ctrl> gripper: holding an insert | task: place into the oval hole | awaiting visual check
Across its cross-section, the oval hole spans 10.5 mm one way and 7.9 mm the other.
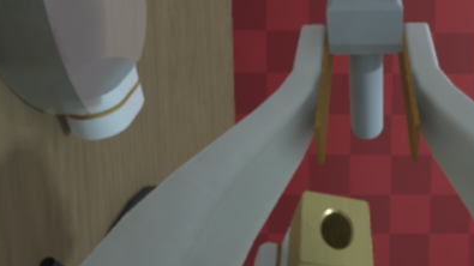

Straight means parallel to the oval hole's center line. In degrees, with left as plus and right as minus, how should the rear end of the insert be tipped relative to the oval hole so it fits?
-19°
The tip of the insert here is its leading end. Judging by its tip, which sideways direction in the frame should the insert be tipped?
Left
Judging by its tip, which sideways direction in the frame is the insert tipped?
Right
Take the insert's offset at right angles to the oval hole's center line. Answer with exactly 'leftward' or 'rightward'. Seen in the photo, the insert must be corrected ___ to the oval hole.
rightward
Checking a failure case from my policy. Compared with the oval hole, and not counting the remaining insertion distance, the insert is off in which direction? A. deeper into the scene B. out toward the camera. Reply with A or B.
A
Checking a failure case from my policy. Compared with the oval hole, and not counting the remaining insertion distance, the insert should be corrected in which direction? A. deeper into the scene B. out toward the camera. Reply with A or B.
B
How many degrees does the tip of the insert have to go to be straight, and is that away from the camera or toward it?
6°, toward the camera
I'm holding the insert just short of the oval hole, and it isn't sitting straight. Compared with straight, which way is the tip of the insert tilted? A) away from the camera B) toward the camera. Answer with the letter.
A
